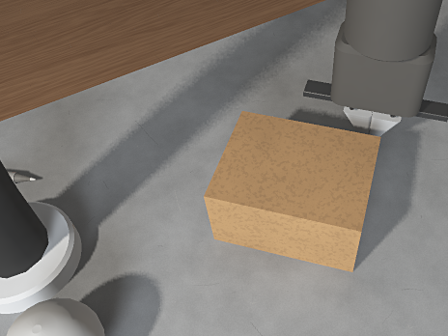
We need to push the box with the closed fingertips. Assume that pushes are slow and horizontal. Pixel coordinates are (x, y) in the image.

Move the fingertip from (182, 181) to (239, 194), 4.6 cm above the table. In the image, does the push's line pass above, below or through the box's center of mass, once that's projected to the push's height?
Below it

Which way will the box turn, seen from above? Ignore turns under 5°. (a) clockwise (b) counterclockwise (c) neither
b
